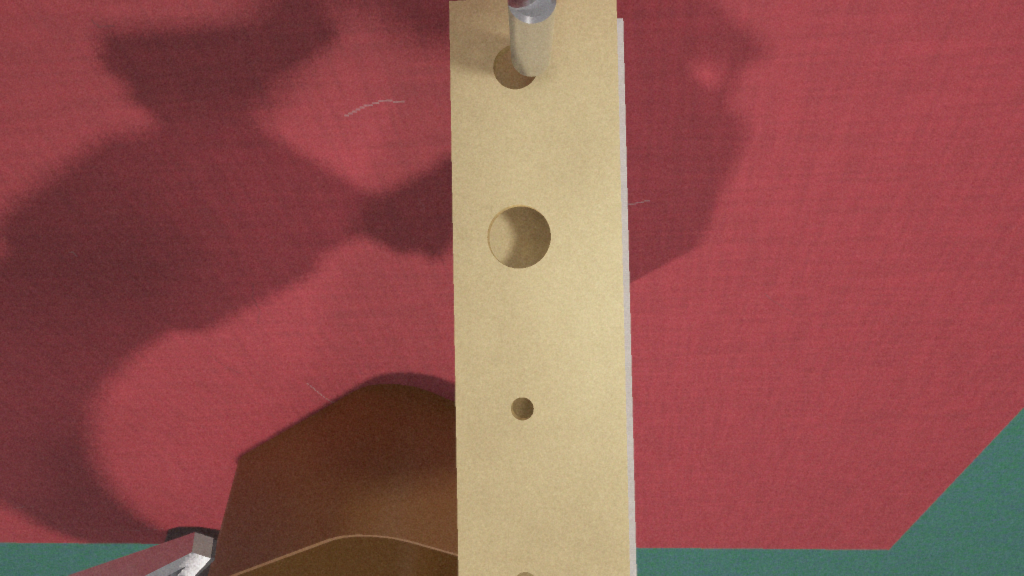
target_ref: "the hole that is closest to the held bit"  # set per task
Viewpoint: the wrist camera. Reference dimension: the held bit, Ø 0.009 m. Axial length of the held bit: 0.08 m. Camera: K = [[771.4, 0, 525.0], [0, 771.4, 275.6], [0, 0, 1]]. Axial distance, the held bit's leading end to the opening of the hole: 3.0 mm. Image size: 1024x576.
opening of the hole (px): (515, 66)
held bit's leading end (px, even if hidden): (531, 58)
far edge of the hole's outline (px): (508, 45)
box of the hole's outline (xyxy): [493, 44, 538, 89]
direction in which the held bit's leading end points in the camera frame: [0.00, 0.03, 1.00]
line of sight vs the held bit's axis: 17°
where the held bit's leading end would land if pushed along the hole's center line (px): (532, 62)

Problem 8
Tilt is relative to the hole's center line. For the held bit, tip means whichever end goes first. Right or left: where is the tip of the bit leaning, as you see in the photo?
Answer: left

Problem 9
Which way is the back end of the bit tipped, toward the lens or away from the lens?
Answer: Toward the lens

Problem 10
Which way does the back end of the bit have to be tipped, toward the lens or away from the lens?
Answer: Away from the lens

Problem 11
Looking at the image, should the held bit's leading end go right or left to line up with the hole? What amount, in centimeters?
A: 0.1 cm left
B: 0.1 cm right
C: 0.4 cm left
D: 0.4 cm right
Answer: C
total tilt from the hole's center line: 6°
